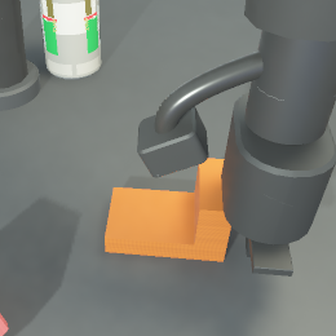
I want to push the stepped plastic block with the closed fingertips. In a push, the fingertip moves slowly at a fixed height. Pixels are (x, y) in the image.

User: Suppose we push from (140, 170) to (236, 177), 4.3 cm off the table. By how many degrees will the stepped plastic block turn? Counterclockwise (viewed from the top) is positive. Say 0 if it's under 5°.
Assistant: -25
